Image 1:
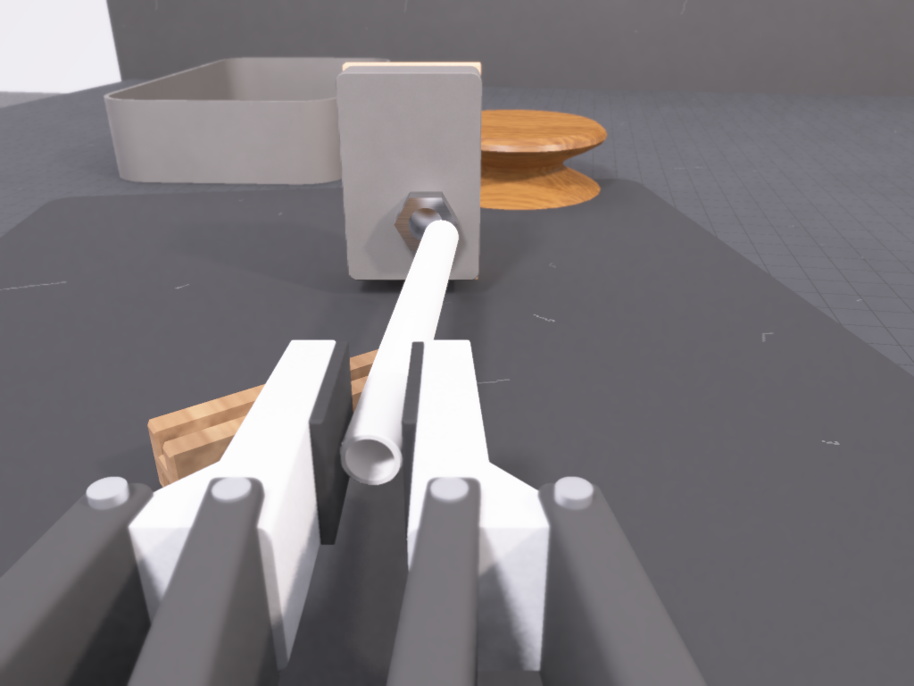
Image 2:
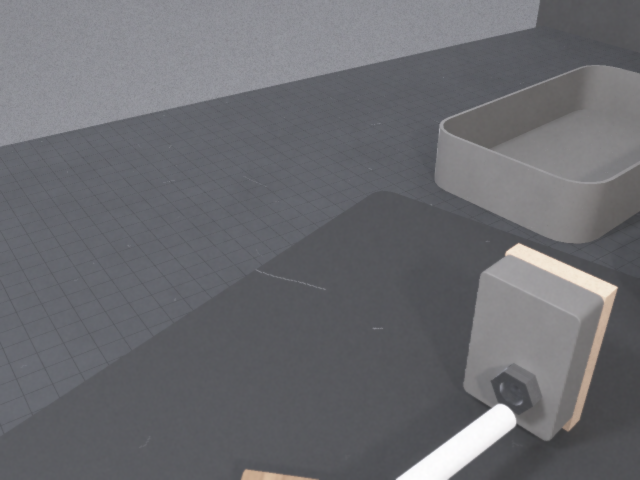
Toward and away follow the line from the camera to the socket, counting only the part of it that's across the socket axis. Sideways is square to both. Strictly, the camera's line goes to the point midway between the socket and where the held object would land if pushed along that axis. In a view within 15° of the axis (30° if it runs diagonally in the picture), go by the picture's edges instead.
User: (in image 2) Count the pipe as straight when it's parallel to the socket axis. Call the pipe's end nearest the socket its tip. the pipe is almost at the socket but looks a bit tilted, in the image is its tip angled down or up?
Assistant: its tip is angled down.

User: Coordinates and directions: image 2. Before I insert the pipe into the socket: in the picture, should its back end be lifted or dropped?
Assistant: Dropped

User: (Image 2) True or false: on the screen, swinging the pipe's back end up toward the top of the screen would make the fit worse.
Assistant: True

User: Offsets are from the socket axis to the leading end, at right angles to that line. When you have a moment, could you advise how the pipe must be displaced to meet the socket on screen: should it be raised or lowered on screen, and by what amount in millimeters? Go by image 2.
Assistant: Raised, 4.9 mm

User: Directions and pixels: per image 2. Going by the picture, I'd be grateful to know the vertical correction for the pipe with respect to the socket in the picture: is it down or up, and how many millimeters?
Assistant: Up, 4.9 mm

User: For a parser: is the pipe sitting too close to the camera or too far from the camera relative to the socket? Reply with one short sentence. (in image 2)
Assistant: It is too close to the camera.

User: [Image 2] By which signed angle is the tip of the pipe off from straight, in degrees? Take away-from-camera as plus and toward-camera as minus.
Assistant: -1.6°

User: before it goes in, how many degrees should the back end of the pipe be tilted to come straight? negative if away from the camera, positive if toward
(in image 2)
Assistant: +1.6°
